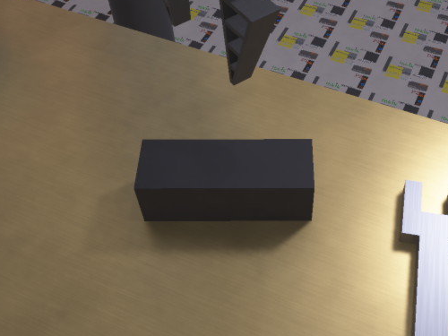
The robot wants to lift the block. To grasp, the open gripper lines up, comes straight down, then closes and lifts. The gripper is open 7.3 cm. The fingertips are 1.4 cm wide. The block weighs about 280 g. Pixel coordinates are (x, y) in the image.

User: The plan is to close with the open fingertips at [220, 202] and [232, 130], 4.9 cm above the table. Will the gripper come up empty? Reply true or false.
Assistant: true
